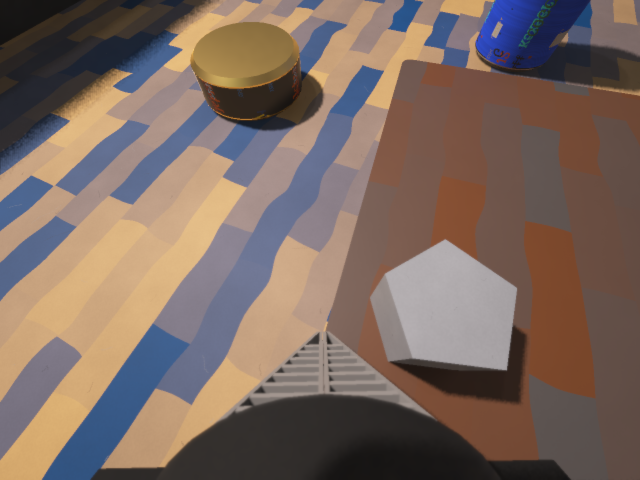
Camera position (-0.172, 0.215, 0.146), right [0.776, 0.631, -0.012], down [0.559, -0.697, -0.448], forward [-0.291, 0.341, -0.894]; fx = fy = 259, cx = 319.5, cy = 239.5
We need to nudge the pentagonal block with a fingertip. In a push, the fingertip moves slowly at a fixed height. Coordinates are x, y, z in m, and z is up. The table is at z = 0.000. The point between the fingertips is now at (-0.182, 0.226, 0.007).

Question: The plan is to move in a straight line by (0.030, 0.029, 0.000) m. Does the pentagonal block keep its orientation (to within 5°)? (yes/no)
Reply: no

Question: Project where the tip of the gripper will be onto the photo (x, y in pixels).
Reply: (404, 331)

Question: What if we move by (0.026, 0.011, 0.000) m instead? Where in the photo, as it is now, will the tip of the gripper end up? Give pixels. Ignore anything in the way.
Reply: (378, 353)

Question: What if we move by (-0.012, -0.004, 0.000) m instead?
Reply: (299, 329)

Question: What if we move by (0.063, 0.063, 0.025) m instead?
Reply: (528, 308)

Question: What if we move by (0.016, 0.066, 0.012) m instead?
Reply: (423, 253)
